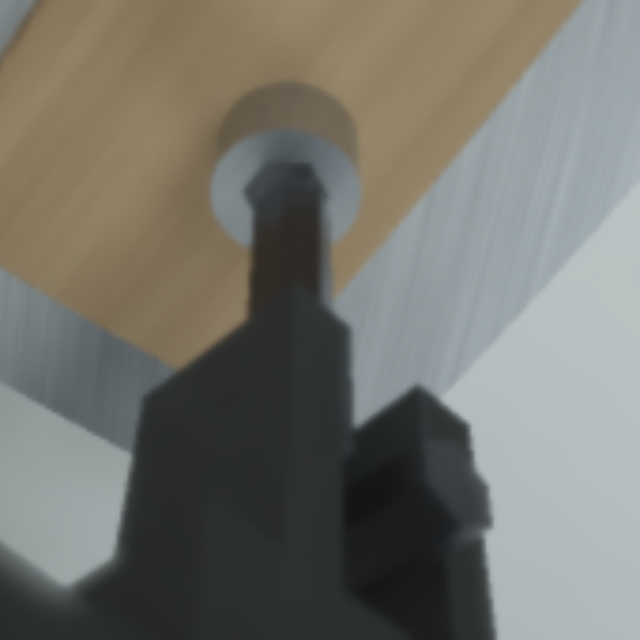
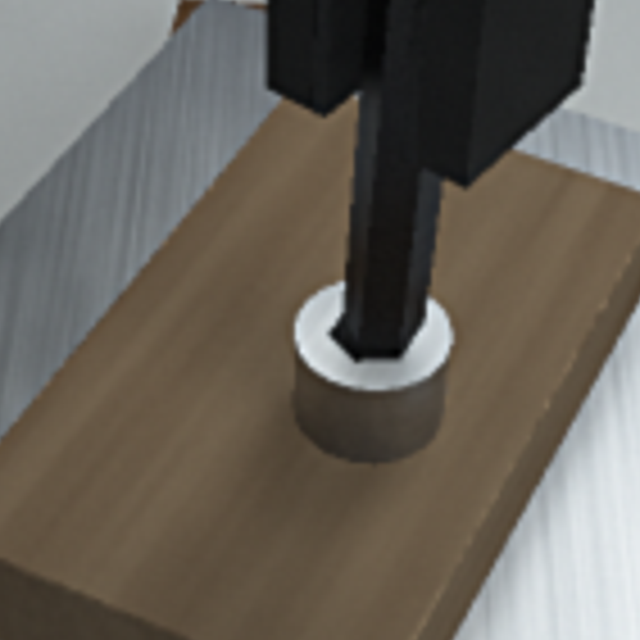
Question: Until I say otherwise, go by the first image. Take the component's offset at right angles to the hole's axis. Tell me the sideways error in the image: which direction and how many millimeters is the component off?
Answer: Right, 0.8 mm

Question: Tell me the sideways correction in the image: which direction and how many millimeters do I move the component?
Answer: Left, 0.8 mm

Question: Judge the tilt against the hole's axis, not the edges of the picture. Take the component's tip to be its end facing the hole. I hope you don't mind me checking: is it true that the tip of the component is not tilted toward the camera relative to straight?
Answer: No

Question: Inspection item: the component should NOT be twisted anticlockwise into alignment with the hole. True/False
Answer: False

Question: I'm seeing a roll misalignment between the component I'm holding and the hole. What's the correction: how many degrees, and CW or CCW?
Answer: 11° CCW

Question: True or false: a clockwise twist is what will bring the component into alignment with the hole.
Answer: False
